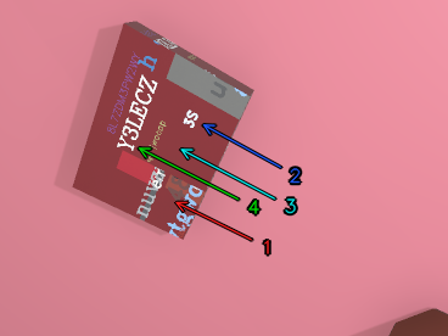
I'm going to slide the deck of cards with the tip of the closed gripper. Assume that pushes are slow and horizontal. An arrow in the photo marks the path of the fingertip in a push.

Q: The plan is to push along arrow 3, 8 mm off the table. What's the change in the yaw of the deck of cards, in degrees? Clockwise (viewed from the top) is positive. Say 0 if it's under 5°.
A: 0
